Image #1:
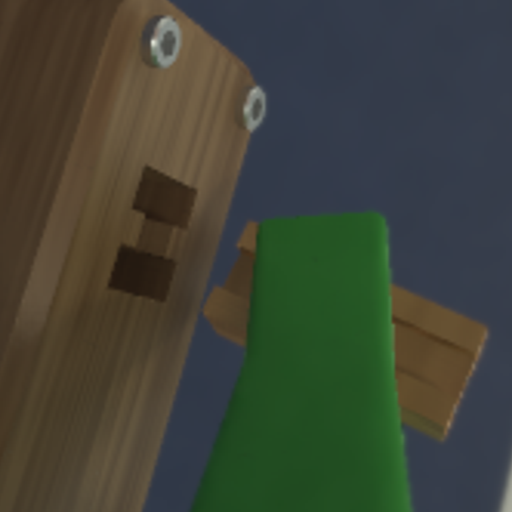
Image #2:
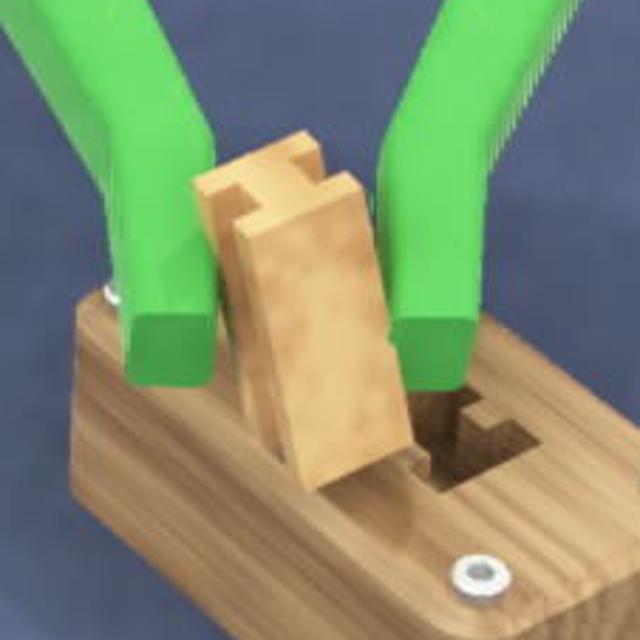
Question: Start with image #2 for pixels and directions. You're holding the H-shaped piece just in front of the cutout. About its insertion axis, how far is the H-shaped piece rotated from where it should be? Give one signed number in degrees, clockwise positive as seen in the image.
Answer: +12°
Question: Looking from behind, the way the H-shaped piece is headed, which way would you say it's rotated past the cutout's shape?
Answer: Clockwise.
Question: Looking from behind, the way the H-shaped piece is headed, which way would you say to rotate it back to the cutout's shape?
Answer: Counterclockwise.
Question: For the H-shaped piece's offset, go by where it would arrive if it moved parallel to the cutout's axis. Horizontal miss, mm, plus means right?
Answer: -11 mm
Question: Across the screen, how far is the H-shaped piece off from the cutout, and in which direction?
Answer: 11 mm to the left
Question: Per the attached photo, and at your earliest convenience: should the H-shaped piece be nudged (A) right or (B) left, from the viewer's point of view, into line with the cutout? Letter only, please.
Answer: A
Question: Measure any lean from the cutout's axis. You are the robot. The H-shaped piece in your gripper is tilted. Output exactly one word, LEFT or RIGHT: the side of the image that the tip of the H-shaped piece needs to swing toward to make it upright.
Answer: LEFT
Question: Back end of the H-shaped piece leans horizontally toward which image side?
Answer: Left
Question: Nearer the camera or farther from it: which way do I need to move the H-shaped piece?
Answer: Farther from it.
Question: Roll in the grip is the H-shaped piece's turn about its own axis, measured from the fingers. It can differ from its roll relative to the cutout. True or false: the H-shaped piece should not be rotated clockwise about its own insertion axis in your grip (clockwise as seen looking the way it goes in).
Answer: False
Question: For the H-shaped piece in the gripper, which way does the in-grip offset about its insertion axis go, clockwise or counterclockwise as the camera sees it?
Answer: counterclockwise
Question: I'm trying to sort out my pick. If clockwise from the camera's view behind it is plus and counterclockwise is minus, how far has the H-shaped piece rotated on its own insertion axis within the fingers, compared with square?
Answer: -24°
